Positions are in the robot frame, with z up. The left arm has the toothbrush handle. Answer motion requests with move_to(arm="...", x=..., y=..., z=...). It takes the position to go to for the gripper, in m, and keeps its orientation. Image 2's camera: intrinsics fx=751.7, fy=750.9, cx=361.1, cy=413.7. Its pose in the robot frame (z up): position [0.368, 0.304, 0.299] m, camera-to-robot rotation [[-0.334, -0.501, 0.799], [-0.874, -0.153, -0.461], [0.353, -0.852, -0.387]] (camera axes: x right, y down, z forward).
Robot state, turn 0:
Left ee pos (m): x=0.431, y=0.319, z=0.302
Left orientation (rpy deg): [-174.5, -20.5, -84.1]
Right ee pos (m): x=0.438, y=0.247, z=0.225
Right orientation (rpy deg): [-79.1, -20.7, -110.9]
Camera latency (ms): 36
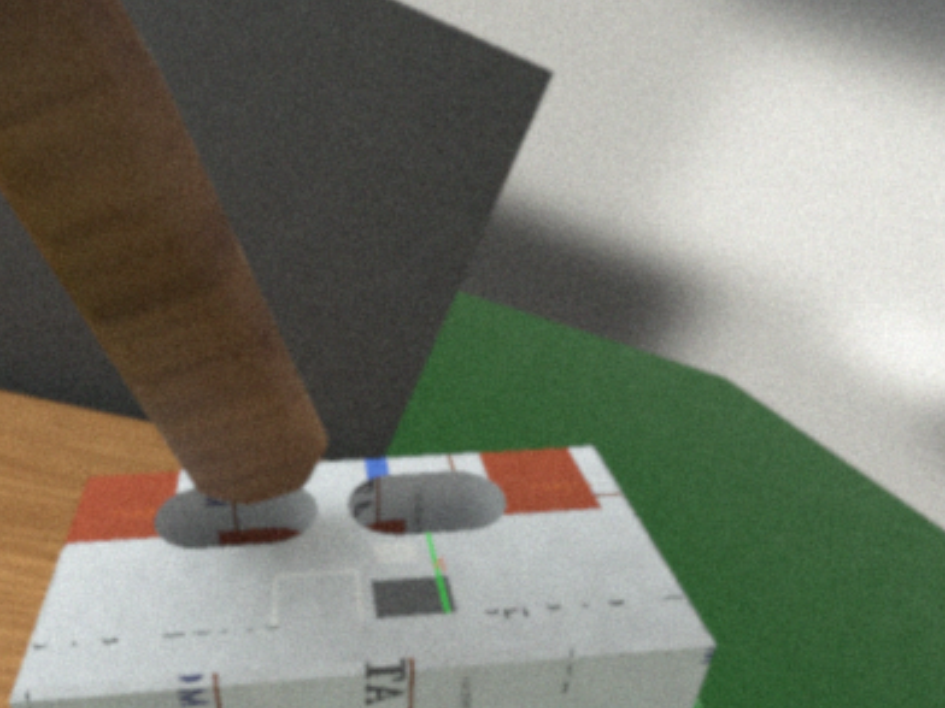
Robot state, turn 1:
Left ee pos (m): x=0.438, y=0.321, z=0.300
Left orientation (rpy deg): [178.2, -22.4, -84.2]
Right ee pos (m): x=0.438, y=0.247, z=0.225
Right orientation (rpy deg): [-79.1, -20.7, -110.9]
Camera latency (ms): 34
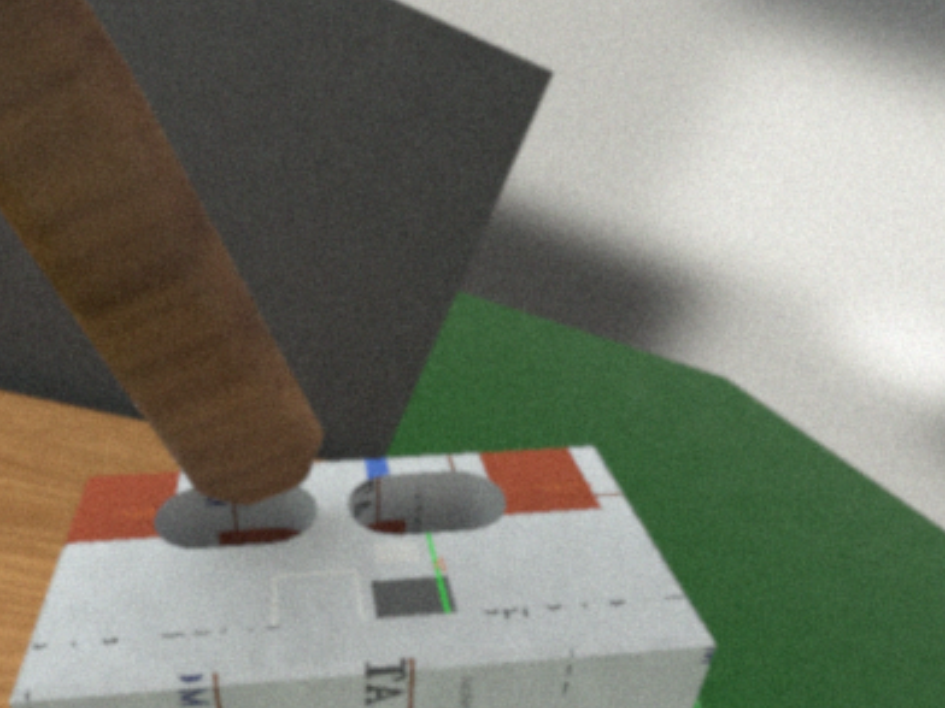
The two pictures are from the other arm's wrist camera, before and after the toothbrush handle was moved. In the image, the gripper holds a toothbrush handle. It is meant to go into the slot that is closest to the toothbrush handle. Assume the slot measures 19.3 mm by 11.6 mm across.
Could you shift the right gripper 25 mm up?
move_to(arm="right", x=0.438, y=0.247, z=0.250)

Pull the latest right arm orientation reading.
[-79.1, -20.7, -110.9]

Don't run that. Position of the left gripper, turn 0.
x=0.431, y=0.319, z=0.302

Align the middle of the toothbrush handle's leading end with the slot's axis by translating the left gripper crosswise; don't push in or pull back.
move_to(arm="left", x=0.441, y=0.325, z=0.298)
